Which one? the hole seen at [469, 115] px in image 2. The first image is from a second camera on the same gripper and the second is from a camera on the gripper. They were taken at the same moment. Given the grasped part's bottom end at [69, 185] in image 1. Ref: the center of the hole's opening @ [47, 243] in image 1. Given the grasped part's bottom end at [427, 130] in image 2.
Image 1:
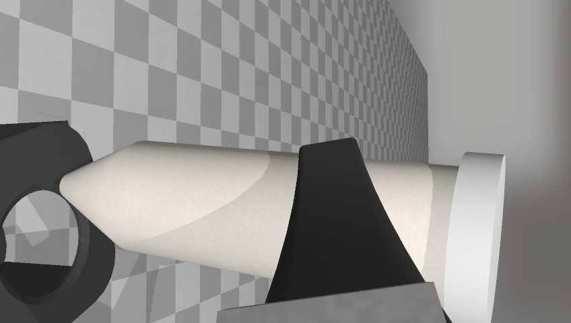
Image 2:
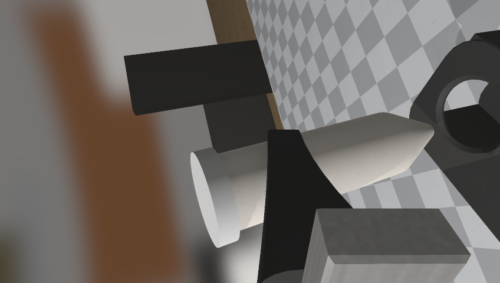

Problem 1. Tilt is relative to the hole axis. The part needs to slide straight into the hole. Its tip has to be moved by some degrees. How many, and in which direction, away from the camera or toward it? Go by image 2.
6 degrees, toward the camera.
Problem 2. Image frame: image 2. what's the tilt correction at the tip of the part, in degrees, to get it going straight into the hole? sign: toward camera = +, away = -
+6°
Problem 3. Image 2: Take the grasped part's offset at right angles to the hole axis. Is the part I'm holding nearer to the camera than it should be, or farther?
It's farther than it should be.
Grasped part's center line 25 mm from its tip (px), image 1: [142, 195]
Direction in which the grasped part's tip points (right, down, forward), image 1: [-0.90, -0.08, 0.42]
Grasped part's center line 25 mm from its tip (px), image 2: [386, 143]
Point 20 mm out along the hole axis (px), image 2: [431, 123]
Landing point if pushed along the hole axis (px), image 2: [440, 127]
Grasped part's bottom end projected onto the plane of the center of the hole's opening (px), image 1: [47, 185]
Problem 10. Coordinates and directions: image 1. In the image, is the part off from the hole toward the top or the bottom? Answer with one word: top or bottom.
top
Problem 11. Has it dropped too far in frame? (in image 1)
No
